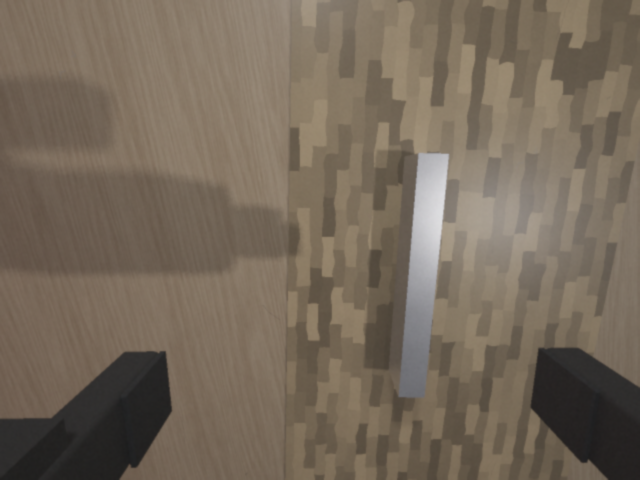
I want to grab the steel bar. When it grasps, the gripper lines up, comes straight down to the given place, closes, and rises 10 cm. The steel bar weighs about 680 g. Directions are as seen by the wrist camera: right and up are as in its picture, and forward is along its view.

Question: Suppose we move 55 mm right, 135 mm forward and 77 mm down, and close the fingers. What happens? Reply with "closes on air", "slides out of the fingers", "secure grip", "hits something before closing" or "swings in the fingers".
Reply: closes on air

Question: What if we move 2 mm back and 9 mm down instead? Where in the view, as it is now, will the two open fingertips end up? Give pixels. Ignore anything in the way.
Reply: (166, 414) and (537, 411)

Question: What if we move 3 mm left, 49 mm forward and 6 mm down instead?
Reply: (214, 346) and (456, 344)

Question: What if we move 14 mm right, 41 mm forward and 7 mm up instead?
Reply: (248, 321) and (504, 319)

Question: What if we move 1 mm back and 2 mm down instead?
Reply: (167, 390) and (536, 386)

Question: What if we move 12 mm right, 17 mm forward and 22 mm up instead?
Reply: (225, 296) and (535, 293)

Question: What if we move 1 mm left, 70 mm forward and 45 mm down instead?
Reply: (230, 409) and (441, 407)

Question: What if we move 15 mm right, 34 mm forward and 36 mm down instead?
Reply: (245, 432) and (514, 430)
